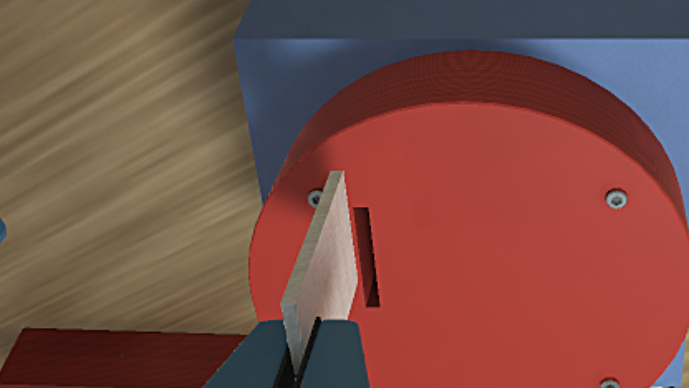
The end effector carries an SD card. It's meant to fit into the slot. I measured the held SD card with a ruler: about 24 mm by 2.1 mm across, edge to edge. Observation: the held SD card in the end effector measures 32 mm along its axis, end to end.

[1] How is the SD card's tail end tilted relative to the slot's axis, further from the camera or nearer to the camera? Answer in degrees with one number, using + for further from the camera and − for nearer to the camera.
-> 0
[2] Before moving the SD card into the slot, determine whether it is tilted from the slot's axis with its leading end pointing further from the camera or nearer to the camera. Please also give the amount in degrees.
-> 0°
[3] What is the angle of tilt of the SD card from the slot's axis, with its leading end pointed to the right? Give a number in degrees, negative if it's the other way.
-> 0
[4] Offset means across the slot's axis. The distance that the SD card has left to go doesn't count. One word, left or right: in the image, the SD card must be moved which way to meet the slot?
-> right
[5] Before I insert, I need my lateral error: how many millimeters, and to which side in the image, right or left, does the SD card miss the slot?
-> 5.5 mm, left
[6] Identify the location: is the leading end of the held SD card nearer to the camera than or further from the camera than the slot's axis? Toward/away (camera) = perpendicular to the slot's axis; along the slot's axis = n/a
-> nearer
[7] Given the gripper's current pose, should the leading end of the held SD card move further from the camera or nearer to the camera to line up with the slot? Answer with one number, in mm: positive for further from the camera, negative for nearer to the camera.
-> 17.3
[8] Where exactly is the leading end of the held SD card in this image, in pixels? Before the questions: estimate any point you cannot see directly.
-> (345, 227)
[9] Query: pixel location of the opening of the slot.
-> (367, 258)
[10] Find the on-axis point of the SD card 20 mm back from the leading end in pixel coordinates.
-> (318, 308)
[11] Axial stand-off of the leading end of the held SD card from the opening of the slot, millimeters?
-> 13.5 mm
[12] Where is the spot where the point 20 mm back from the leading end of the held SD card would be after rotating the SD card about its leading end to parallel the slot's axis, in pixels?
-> (318, 307)
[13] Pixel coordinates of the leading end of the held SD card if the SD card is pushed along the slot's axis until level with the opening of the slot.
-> (360, 182)
